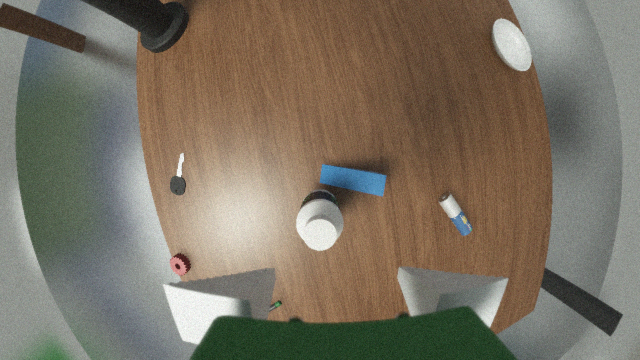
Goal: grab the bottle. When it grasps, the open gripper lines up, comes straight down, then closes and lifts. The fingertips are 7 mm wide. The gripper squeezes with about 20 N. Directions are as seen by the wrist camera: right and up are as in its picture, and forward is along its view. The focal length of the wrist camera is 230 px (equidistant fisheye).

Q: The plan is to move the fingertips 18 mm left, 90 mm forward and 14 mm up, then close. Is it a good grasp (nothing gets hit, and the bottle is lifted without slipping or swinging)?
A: Yes

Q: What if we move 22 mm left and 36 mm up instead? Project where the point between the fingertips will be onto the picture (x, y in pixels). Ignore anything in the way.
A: (294, 208)

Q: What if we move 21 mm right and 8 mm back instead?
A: (380, 279)

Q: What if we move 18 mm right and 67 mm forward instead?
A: (354, 241)

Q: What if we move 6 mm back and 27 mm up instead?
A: (339, 228)

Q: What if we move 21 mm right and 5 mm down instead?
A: (377, 281)

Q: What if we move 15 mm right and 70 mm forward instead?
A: (349, 240)

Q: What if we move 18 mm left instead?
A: (302, 275)

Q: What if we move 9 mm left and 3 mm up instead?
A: (320, 270)
